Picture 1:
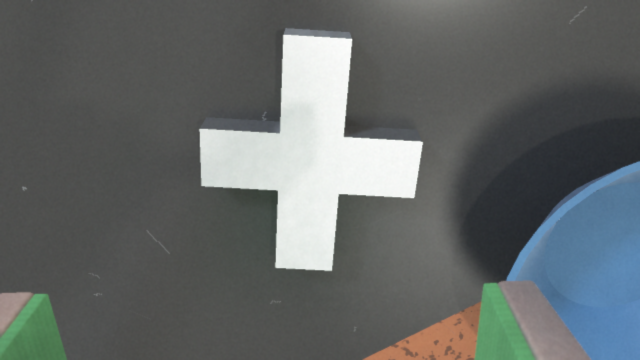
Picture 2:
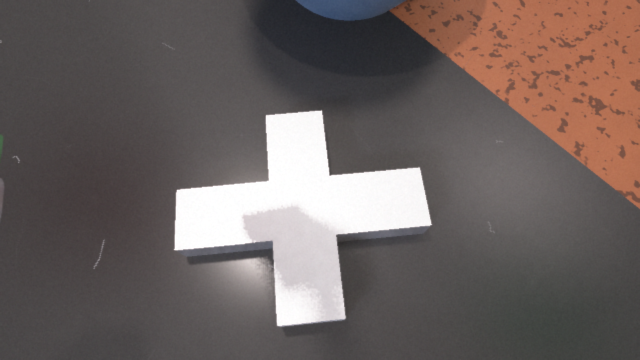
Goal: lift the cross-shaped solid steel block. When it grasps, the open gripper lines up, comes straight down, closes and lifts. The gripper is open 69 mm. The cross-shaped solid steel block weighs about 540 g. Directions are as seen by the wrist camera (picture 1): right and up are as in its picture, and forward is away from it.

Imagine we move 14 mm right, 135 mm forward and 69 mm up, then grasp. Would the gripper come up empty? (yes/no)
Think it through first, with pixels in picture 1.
Open fingertips: [250, 81] and [415, 77]
Their height above the table: 6 mm
Way in: clear.
The fingers overlap it by 9 mm from their tips.
Width at the pads: 30 mm
Once gripped, the pads press on it head-on.
Weight: about 540 g
Center of mass: [310, 157], 35 mm horizontally from the middle of where it's gripped
The pads can hold that.
Answer: no

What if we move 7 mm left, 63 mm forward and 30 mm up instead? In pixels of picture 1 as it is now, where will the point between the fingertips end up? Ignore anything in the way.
[264, 171]

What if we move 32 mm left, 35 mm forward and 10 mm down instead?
[144, 342]

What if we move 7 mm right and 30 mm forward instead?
[313, 303]

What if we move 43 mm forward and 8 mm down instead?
[285, 322]

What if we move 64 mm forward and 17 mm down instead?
[290, 334]

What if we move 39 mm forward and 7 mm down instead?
[284, 323]

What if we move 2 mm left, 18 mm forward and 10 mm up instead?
[268, 265]
